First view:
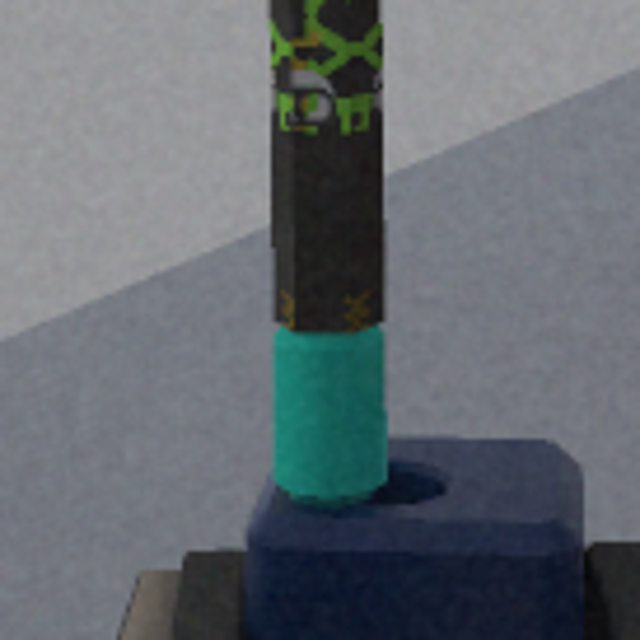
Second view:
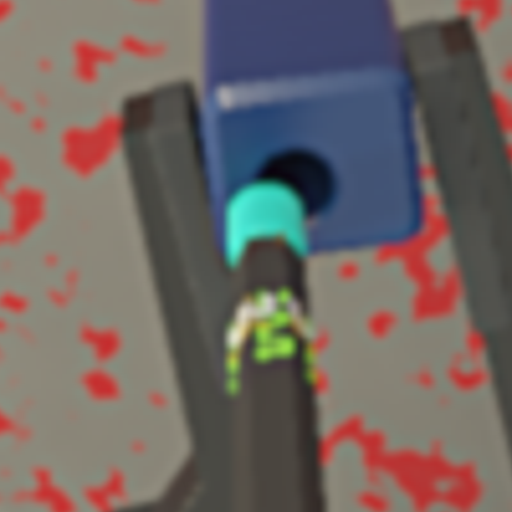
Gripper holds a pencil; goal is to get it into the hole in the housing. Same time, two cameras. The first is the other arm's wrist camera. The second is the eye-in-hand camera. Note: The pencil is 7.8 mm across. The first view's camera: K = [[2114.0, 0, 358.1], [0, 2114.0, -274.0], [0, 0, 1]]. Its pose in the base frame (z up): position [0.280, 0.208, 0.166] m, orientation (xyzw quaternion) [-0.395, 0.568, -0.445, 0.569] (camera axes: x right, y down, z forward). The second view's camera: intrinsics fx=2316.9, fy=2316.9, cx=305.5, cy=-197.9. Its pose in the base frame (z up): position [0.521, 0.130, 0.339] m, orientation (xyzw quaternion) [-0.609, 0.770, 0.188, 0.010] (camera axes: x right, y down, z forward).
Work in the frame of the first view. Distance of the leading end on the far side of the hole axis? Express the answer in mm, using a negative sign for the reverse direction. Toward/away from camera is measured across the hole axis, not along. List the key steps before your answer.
The first view: leading end at (330, 492), hole at (386, 482)
The second view: leading end at (265, 215), hole at (295, 187)
Let g be the gap along the axis, d the offset away from the first view's camera, and s the offset to the right in the first view
s ≈ -3.8 mm
In the first view it looks -0.6 mm out along the axis: 0.95 g + 0.32 d = -0.6
In the second view it looks 2.6 mm out along the axis: 0.4 g - 0.9 d - 0.13 s = 2.6
Solving: g = 0.1 mm, d = -2.3 mm
Answer: -2.3
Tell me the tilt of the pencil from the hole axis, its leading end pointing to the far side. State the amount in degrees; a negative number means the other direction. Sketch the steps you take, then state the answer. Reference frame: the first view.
Leading end at (330, 492)
20 mm back along its center line: (327, 198)
If it were straight, that would be at (327, 198)
The difference has a component of 0.0 px to the far side
At about 2.94 px/mm, that's 0.0 / 2.94 = 0.0 mm
Its tail end leans asin(0.0 / 20) = 0° that way
Answer: 0
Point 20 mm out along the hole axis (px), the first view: (382, 193)
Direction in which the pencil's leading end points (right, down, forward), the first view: [0.01, 1.00, -0.02]
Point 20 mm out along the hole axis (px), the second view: (302, 271)
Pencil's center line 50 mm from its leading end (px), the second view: (277, 460)
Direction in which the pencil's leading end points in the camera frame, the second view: [-0.04, -0.25, 0.97]
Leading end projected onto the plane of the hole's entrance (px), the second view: (265, 215)
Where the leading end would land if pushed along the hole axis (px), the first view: (330, 494)
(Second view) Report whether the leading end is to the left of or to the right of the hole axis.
Left
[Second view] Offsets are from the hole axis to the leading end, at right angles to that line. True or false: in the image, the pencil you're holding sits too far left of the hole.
True
